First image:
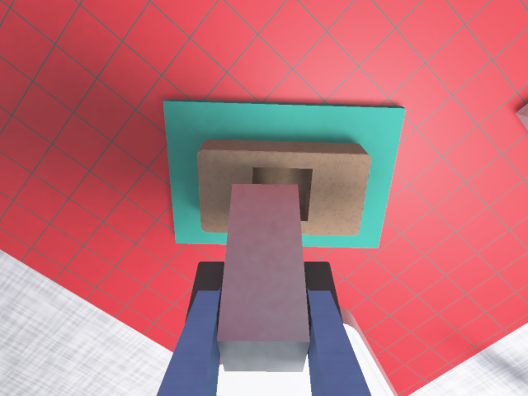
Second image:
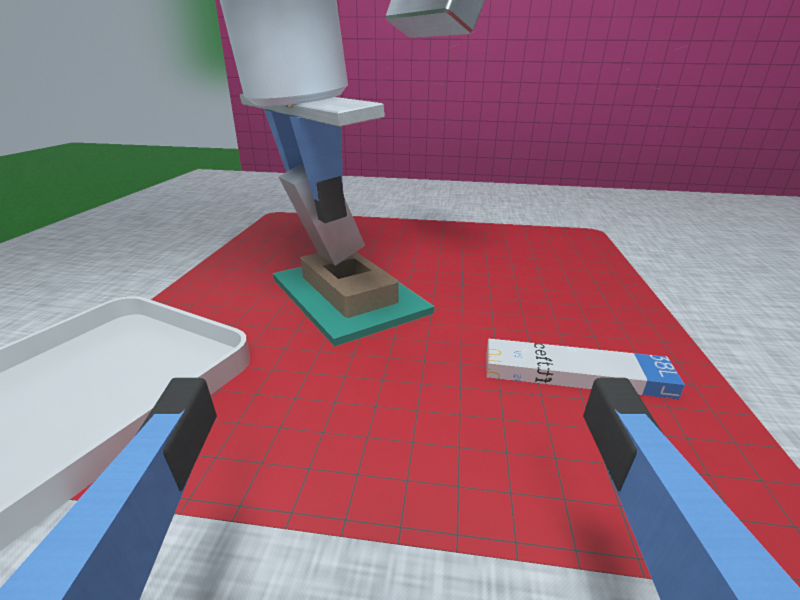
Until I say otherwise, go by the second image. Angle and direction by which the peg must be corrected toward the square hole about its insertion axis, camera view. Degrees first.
2° clockwise
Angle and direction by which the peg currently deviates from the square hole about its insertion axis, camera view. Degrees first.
2° counterclockwise
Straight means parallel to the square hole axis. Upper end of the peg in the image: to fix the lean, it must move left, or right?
right
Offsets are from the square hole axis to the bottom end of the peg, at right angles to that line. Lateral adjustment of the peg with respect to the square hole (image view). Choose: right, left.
Right
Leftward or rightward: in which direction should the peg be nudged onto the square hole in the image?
Rightward
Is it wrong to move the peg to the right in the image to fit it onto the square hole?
No
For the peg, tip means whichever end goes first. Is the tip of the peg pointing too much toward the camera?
No
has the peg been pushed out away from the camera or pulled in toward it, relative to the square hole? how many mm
pushed out away from the camera, 6.3 mm
